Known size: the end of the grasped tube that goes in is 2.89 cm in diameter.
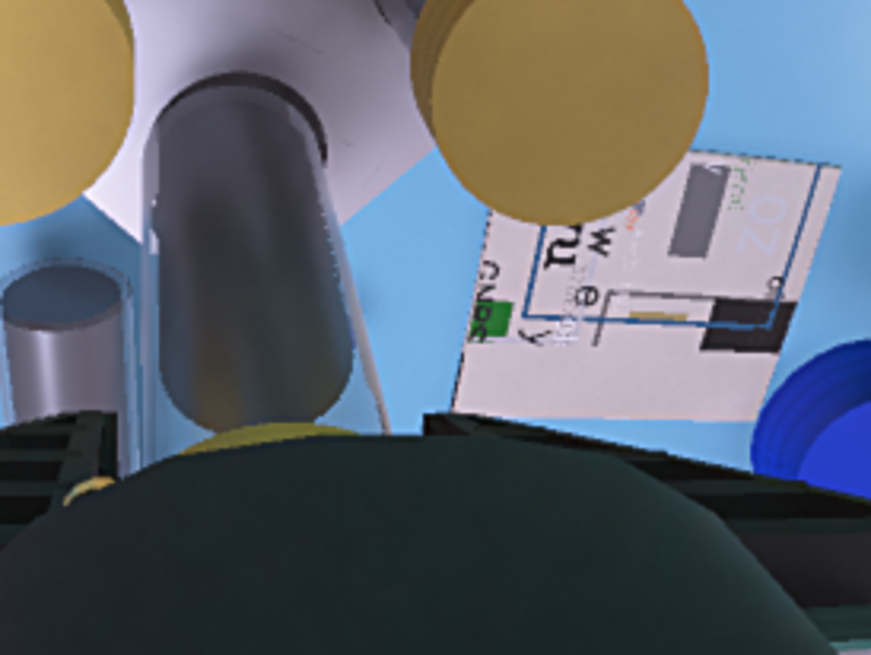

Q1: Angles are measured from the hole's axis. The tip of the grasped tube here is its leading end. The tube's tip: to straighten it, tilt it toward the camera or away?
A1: Away, by 2°.
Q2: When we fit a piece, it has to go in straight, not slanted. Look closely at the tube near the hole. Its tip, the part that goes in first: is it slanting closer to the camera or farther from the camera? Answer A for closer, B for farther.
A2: A
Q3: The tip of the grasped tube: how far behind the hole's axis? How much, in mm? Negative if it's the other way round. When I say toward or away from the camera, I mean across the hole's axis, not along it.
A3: 0.1
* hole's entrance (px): (237, 156)
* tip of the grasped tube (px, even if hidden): (230, 163)
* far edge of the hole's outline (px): (251, 234)
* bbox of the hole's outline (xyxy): [146, 72, 326, 235]
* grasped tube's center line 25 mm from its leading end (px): (241, 242)
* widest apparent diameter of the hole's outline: 182 px
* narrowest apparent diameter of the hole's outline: 162 px
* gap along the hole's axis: 1.9 mm
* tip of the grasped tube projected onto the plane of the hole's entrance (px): (229, 158)
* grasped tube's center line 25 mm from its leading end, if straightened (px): (243, 236)
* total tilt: 3°
